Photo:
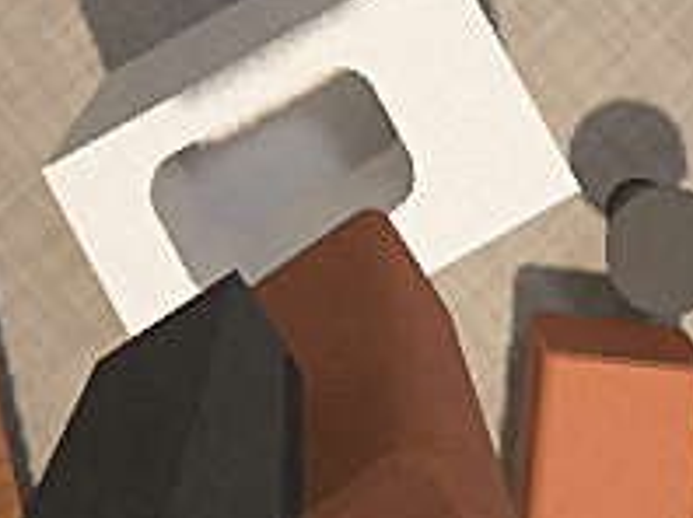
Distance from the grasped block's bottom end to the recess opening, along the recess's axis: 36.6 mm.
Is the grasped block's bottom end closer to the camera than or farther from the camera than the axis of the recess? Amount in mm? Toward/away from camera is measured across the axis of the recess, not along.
2.1 mm farther
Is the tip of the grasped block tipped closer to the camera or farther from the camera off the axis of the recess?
Farther
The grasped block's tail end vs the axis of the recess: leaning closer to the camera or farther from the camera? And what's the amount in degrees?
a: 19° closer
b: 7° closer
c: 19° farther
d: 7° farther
b
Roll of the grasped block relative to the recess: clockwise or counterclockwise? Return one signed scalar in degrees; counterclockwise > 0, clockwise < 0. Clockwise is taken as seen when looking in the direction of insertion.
5
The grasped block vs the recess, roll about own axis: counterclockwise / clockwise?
Counterclockwise
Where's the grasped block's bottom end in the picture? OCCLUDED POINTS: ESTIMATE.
[303, 343]
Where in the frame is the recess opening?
[282, 182]
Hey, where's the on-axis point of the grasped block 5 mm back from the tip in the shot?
[302, 364]
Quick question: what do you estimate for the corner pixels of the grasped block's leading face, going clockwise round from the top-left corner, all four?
[155, 360], [374, 206], [451, 327], [229, 486]
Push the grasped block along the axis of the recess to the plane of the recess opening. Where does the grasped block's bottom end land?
[304, 199]
